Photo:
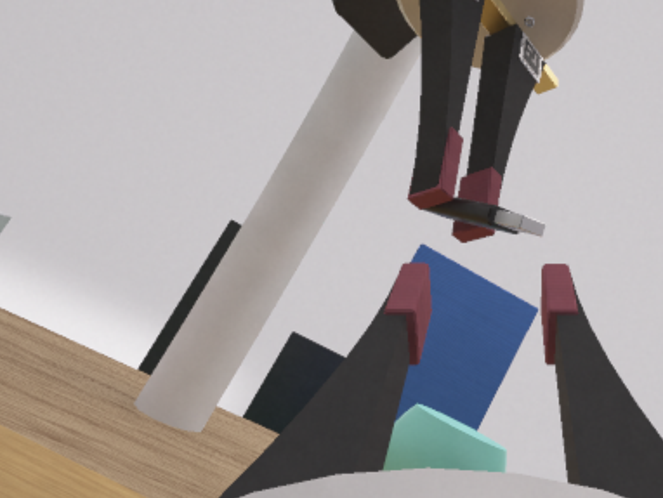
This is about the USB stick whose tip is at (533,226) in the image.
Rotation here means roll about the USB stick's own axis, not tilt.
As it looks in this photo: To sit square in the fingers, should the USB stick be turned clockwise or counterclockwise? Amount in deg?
Clockwise, 16 degrees
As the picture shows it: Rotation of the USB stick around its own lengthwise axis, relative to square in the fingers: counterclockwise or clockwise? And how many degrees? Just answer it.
Counterclockwise, 16 degrees
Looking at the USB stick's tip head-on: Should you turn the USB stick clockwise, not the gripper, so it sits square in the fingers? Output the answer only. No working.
Yes
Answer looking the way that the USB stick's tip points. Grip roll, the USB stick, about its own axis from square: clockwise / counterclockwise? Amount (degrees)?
Clockwise, 16 degrees
